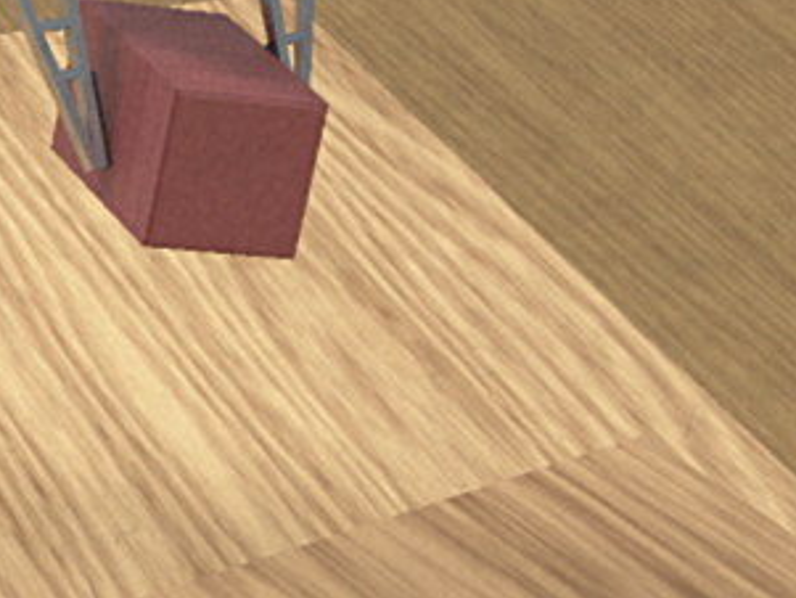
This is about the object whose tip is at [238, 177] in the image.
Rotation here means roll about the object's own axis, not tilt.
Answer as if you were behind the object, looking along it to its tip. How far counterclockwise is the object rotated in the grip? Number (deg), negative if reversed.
15
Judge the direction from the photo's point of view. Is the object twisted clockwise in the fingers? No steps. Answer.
yes
